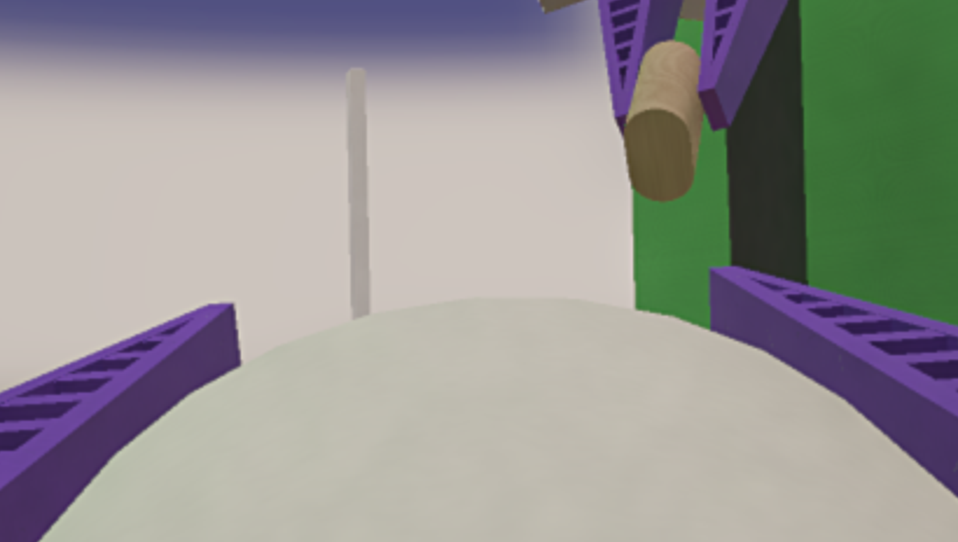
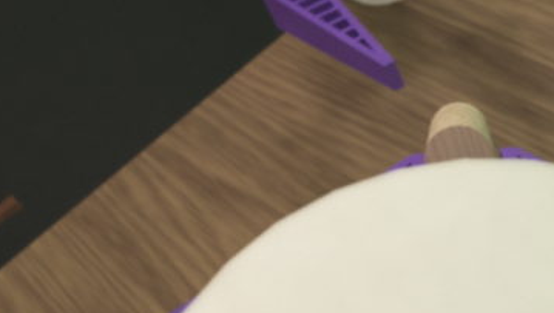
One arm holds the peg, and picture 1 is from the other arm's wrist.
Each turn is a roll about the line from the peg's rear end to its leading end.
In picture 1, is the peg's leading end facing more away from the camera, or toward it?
toward

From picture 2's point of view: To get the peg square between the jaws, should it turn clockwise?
yes

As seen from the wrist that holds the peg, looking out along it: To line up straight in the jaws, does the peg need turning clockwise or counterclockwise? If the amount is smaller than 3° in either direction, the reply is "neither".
clockwise
